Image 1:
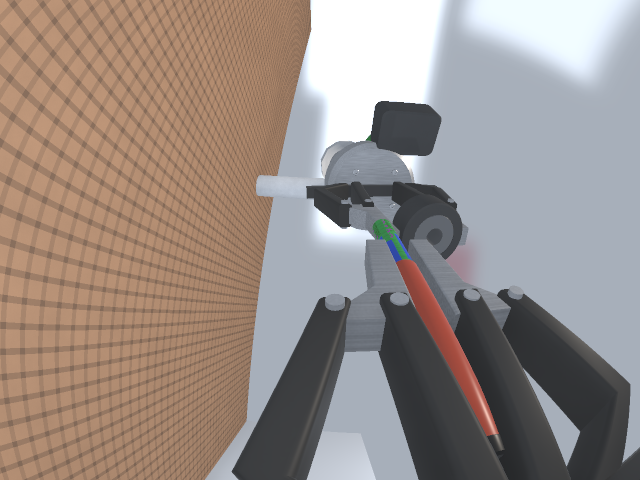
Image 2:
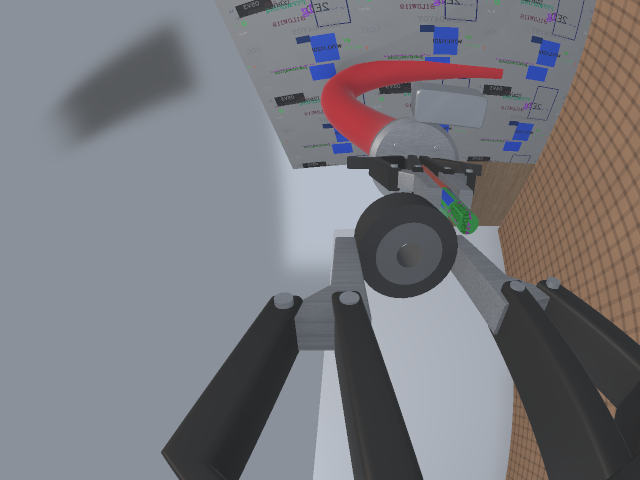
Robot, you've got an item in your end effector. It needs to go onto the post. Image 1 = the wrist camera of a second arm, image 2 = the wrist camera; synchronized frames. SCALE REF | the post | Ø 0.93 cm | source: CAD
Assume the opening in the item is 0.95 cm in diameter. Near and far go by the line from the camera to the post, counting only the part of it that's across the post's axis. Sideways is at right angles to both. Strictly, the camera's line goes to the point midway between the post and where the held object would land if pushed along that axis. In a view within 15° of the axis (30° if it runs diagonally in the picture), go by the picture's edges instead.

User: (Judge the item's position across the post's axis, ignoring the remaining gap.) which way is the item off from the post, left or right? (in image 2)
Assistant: left
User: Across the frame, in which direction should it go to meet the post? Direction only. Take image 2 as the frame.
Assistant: right
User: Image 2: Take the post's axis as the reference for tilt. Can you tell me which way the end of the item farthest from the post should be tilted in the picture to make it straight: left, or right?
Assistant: Left
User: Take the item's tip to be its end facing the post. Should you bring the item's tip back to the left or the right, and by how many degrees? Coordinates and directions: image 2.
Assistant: The right, 7°
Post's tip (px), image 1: (382, 228)
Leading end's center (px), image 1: (434, 236)
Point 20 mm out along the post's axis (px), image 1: (375, 214)
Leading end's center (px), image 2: (399, 236)
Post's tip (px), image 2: (468, 223)
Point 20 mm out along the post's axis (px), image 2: (486, 246)
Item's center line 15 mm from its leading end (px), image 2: (409, 254)
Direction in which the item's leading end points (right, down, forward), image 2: [0.01, -0.42, 0.91]
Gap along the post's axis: 2.4 mm
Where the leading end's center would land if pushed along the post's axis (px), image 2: (398, 233)
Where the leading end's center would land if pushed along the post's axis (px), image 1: (436, 238)
